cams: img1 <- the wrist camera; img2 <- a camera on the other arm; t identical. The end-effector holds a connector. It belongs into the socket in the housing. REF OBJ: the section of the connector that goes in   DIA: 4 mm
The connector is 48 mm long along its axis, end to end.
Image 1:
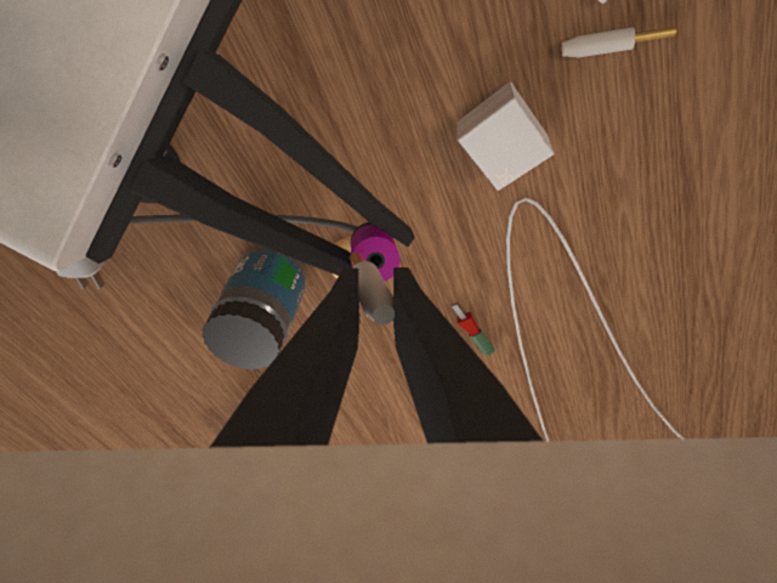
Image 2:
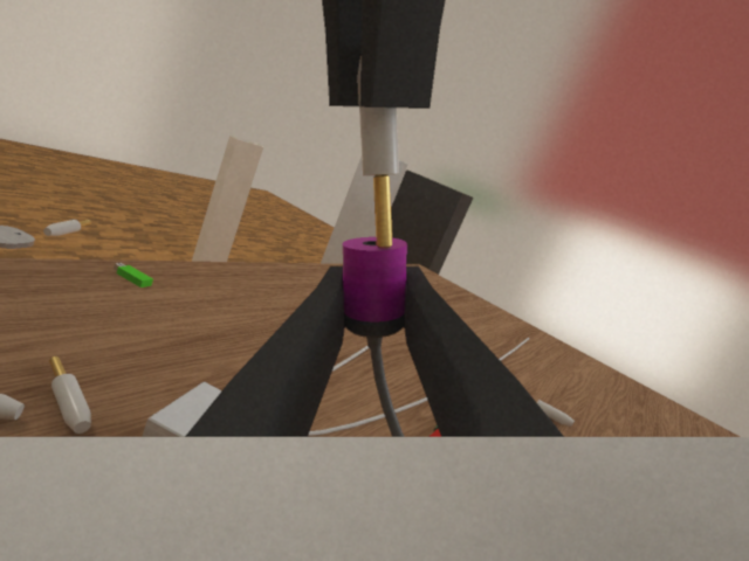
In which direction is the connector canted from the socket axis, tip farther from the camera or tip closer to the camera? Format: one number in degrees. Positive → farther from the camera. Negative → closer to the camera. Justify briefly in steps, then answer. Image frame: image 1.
Tip at (355, 256)
30 mm back along its center line: (371, 289)
If it were straight, that would be at (358, 287)
The difference has a component of 3.7 px farther from the camera
At about 3.21 px/mm, that's 3.7 / 3.21 = 1.2 mm
Its rear end leans asin(1.2 / 30) = 2° that way, so its tip points closer to the camera
Answer: -2
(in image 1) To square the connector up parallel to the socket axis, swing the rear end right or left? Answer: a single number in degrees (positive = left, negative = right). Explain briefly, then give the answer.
Tip at (355, 256)
30 mm back along its center line: (371, 289)
If it were straight, that would be at (358, 287)
The difference has a component of 12.4 px right
At about 3.44 px/mm, that's 12.4 / 3.44 = 3.6 mm
Its rear end leans asin(3.6 / 30) = 7° that way, so its tip points left
Answer: 7
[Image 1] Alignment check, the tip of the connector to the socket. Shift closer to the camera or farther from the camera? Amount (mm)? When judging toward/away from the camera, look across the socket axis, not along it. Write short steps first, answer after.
Image 1: tip at (355, 256), socket at (375, 260)
Image 2: tip at (384, 247), socket at (374, 243)
Let g be the gap along the axis, d the offset away from image 1's camera, and s the offset to the right in image 1
s ≈ -6.7 mm
In image 1 it looks -2.8 mm out along the axis: 0.31 g + 0.95 d + 0.06 s = -2.8
In image 2 it looks -1.1 mm out along the axis: 0.98 g + 0.14 d + 0.16 s = -1.1
Solving: g = 0.3 mm, d = -2.6 mm
Answer: farther, 2.6 mm
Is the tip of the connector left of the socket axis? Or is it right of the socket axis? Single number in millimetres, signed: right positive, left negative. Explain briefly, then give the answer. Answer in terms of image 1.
Tip at (355, 256), socket at (375, 260)
Gap along the axis ≈ 0.3 mm
Pushed straight in, it lands at (355, 256)
Its miss has a component of 19.3 px left
Scale that way ≈ 2.87 px/mm
Offset = 19.3 / 2.87 = 6.7 mm
Answer: -6.7
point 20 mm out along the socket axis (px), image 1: (380, 280)
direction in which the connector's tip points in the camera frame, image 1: [-0.21, -0.38, 0.90]
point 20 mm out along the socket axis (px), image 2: (374, 166)
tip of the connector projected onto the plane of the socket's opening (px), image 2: (384, 249)
